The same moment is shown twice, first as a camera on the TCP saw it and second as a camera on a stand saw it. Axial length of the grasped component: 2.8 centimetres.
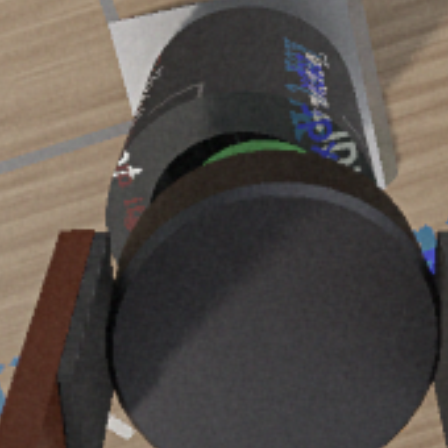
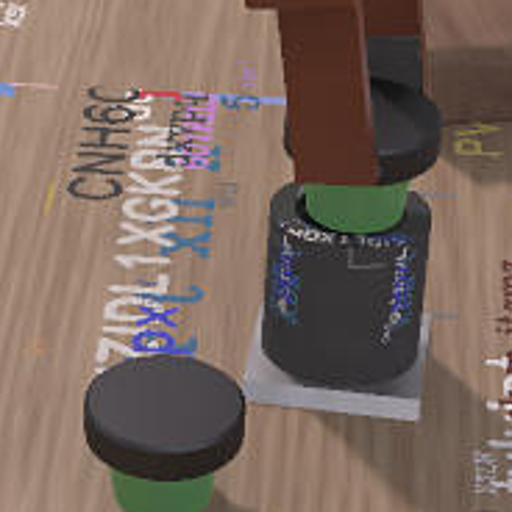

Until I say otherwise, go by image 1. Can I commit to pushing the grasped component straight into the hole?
No. Swing the grasped component's rear end 4° left, pivoting on its leading end. Move the grasped component 2.6 mm left and 1.8 mm away from the camera. Then push it straight in.
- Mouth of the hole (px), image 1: [243, 221]
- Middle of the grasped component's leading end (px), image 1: [261, 219]
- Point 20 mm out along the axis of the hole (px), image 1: [239, 309]
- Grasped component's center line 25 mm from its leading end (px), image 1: [275, 330]
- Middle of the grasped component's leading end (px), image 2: [354, 207]
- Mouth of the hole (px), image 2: [350, 209]
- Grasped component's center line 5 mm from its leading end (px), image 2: [356, 190]
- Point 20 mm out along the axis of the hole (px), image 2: [356, 138]
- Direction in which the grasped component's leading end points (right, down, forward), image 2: [0.02, 0.83, 0.56]
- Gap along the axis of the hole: 2.3 mm
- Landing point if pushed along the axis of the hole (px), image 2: [353, 215]
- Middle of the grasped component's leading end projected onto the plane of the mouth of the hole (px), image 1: [262, 210]

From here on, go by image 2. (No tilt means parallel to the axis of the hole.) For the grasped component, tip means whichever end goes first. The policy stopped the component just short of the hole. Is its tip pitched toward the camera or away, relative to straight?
Its tip is pitched away from the camera.

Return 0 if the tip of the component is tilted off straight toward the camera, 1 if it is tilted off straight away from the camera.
1

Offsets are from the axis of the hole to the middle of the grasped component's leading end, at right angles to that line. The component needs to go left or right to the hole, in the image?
Left

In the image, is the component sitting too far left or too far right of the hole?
Right
